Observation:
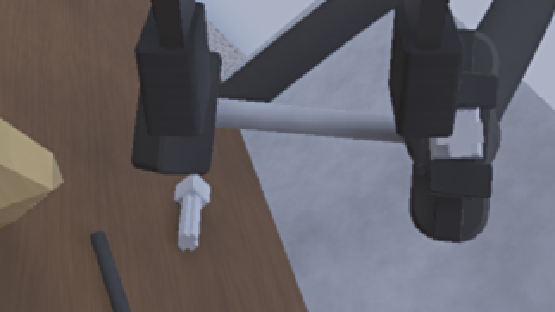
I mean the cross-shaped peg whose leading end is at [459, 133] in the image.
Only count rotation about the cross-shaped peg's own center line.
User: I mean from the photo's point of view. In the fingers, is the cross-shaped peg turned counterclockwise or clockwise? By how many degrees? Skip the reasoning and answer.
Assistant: counterclockwise, 8 deg
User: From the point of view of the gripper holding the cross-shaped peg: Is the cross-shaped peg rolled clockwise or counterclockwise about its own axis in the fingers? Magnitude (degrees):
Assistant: clockwise, 8 deg
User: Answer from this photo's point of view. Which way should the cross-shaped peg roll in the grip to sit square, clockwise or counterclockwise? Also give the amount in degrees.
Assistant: clockwise, 8 deg
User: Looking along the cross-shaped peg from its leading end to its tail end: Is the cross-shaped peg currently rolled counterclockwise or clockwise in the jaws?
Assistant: counterclockwise
